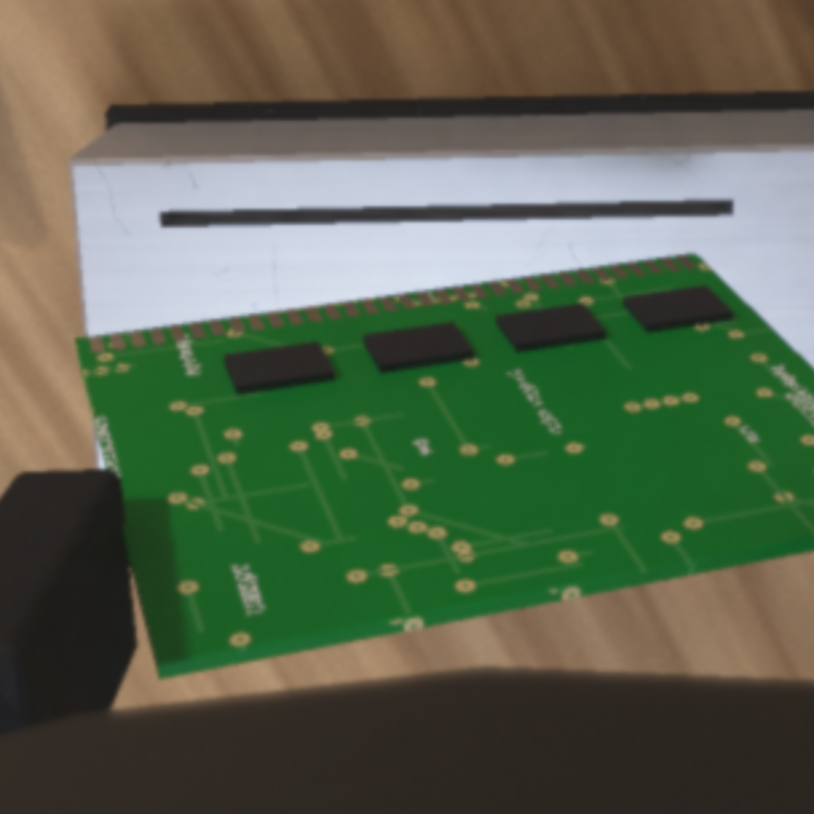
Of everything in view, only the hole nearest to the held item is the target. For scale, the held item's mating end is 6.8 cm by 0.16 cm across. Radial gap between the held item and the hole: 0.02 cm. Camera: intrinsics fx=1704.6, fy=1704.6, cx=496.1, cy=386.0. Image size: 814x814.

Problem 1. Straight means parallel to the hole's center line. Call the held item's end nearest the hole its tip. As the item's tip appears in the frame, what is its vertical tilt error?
Tip tilted up
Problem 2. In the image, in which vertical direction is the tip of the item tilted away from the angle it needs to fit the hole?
Up
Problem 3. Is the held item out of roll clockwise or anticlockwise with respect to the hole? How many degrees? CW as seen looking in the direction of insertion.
anticlockwise, 0.7 degrees
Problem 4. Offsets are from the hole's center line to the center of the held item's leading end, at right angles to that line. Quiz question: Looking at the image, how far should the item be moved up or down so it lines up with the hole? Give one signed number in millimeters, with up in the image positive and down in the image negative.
+4 mm
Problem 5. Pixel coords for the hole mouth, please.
[447, 213]
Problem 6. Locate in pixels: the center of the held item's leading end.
[400, 298]
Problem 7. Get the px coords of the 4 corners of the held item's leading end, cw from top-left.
[87, 335], [683, 253], [683, 266], [88, 349]
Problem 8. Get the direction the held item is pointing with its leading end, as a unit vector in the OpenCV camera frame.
[-0.32, -0.47, 0.82]
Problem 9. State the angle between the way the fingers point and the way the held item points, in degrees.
21.4 degrees
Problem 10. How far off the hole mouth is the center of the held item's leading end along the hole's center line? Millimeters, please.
Hard to tell from nearly end-on: about 17 to 39 mm. A look from the side would settle it.
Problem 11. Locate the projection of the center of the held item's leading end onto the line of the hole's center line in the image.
[446, 257]
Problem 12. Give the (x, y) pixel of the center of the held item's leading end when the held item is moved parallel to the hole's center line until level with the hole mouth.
[407, 250]
